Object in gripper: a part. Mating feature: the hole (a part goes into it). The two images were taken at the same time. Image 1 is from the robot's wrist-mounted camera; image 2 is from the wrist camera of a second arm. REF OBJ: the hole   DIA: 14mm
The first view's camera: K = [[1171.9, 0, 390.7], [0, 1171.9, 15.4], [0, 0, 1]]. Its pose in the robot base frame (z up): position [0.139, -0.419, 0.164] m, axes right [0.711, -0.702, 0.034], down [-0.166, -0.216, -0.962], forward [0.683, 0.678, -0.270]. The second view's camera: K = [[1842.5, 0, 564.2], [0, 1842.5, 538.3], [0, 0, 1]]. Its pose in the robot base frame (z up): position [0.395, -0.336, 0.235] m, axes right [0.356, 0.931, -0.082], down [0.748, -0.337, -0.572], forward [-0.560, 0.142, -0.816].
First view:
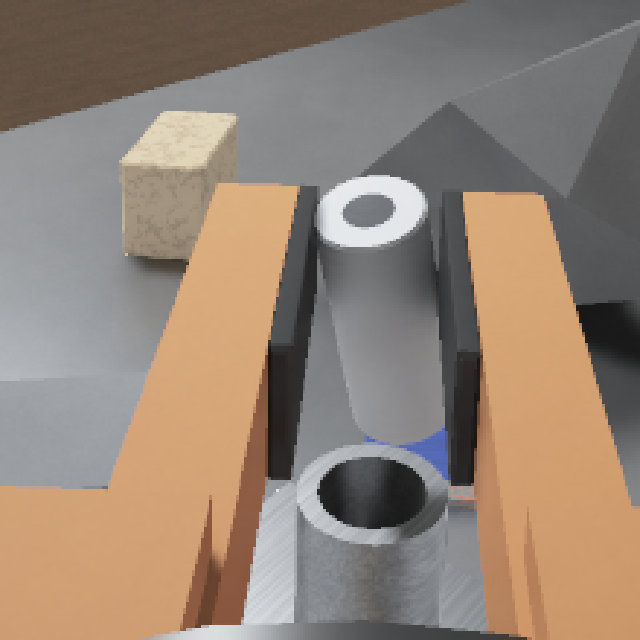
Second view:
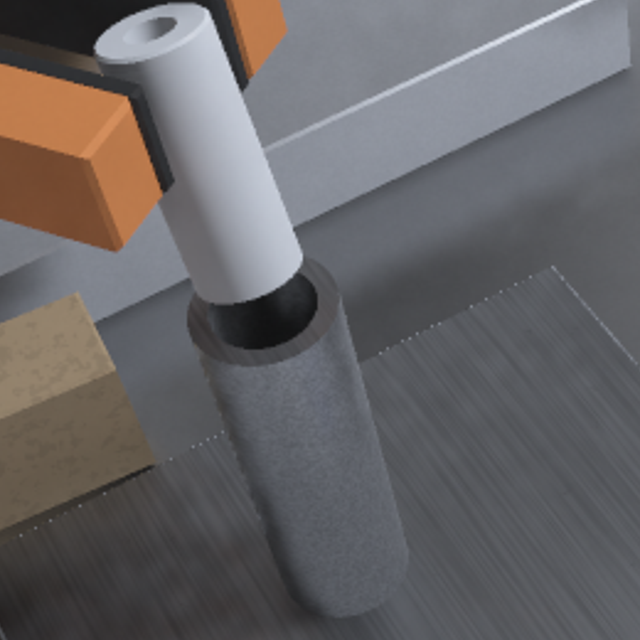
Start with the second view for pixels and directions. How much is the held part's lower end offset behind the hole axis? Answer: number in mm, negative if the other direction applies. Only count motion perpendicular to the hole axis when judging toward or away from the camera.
-4.7

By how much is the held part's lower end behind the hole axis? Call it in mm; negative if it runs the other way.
-4.7

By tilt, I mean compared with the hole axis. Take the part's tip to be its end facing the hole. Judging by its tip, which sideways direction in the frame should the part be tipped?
Left

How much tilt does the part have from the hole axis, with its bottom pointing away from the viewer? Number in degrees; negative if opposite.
-17

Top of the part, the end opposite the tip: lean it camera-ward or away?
Camera-ward
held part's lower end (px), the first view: [403, 401]
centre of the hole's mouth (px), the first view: [372, 491]
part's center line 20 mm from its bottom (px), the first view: [382, 285]
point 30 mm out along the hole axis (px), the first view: [379, 279]
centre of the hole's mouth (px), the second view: [263, 307]
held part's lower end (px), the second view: [249, 271]
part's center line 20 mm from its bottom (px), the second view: [188, 123]
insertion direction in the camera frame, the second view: [0.08, 0.57, 0.82]
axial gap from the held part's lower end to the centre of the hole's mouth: 11.3 mm
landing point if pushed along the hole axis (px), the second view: [269, 333]
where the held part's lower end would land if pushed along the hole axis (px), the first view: [400, 477]

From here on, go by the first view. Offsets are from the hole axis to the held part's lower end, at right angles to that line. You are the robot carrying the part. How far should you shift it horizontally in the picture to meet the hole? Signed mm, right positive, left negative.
-3.6 mm
